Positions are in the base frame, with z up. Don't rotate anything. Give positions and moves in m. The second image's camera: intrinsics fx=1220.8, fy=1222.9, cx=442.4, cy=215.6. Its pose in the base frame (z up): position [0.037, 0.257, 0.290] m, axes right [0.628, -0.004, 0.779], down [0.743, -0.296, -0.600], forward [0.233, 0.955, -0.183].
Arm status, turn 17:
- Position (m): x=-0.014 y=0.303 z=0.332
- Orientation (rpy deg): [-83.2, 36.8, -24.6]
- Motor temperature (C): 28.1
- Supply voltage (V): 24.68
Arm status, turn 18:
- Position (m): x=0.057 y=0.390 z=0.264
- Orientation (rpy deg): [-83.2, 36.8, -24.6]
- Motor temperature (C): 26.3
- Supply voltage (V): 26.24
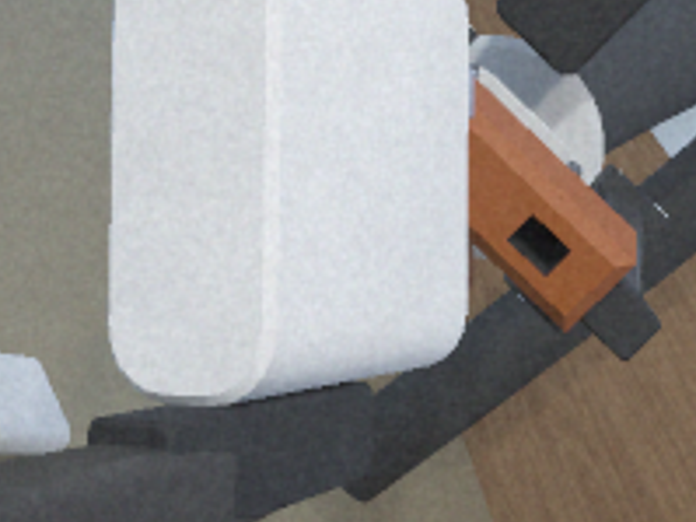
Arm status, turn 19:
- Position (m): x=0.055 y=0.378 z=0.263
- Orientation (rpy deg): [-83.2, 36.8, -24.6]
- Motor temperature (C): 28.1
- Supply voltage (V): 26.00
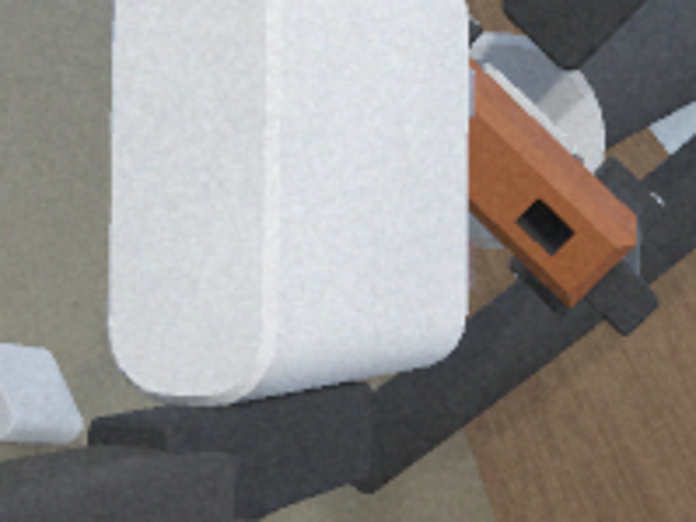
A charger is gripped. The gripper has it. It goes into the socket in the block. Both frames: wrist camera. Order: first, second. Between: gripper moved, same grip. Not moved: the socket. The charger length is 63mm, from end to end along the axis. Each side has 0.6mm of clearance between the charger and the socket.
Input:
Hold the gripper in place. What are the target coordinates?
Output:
x=0.055 y=0.378 z=0.263
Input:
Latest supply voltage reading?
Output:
26.00 V
